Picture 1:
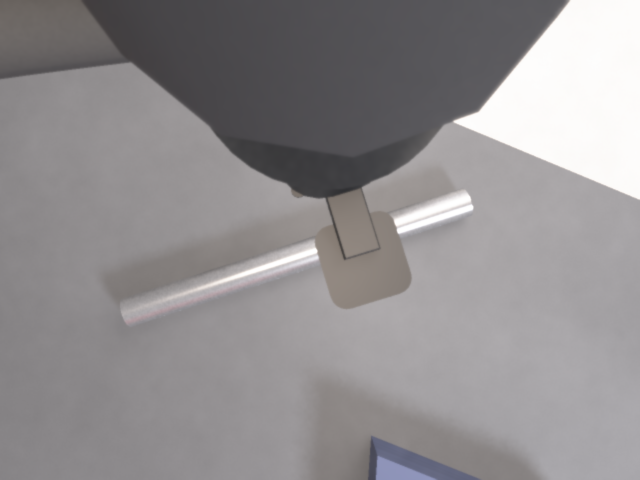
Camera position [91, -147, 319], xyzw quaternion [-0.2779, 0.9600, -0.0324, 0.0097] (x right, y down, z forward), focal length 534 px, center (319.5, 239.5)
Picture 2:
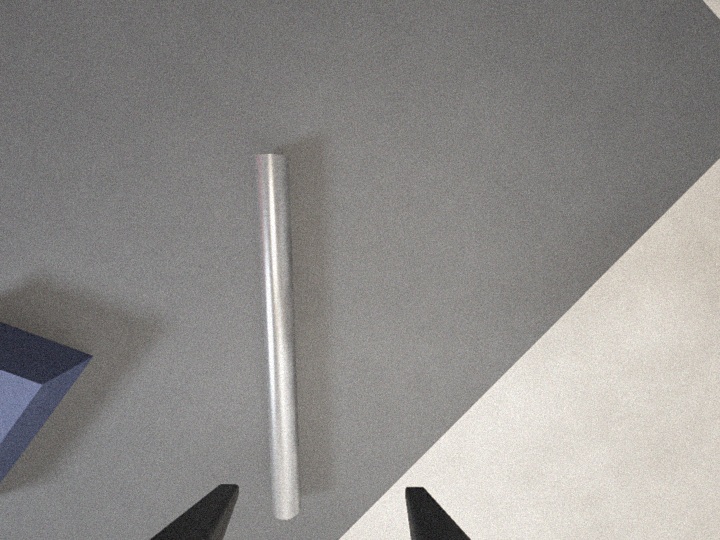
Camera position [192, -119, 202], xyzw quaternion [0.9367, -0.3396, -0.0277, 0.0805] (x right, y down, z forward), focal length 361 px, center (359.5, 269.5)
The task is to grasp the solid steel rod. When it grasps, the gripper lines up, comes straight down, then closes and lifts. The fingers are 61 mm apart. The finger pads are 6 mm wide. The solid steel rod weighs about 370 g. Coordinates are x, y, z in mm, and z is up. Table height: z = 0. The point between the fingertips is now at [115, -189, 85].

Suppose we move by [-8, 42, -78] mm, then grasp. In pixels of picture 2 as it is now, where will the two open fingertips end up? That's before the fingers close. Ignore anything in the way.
[223, 342] and [330, 343]

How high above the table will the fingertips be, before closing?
7 mm

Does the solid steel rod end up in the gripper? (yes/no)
yes

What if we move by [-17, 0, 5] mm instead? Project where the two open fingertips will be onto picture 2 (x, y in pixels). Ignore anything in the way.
[199, 527] and [369, 529]

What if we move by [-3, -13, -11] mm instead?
[264, 494] and [416, 496]
